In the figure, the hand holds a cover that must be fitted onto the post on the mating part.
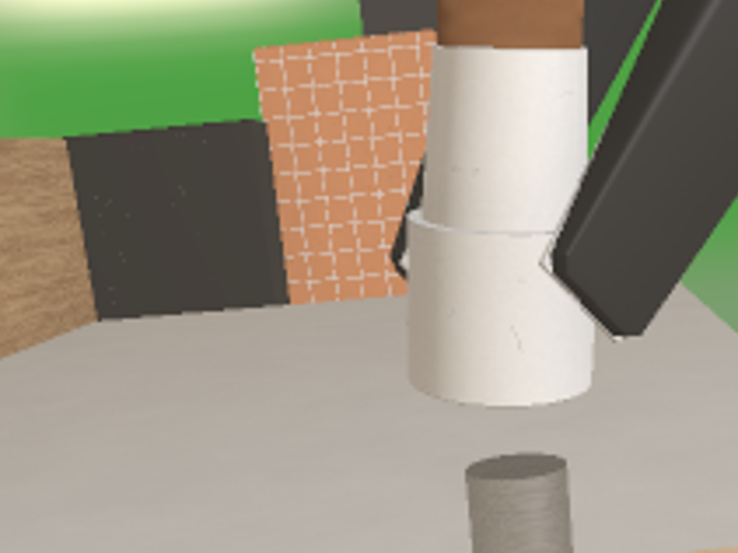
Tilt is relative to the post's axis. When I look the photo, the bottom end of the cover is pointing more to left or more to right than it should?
left

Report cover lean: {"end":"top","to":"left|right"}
{"end":"top","to":"right"}

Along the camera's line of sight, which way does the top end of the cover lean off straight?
Toward the camera

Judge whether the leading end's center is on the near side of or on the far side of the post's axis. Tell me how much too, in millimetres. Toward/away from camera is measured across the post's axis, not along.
near side, 7 mm

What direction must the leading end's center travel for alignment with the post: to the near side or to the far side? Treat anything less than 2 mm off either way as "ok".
far side

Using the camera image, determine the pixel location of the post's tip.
(515, 466)

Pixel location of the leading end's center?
(499, 379)

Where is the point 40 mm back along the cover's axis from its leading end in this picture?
(509, 60)

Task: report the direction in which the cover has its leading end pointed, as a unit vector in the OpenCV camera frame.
[-0.02, 0.92, 0.39]

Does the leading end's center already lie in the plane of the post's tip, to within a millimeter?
no

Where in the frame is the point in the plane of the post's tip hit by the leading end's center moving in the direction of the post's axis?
(507, 479)
